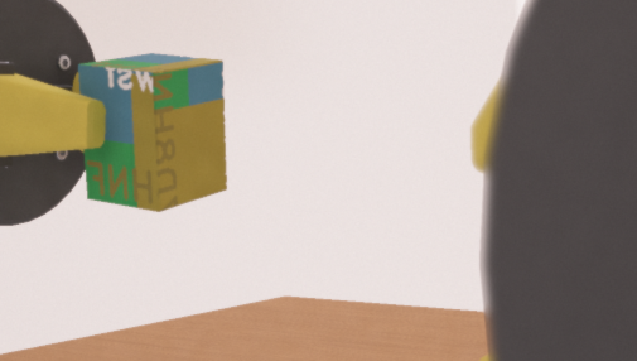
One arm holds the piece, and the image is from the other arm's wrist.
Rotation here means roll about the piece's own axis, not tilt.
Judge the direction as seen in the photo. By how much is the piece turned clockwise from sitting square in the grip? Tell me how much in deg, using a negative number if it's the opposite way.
-8.0
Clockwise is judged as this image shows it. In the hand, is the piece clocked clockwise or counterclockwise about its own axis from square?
Counterclockwise
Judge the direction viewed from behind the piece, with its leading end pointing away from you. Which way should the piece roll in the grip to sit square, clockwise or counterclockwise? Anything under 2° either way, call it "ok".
Counterclockwise
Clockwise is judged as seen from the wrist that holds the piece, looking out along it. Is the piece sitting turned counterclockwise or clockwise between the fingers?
Clockwise
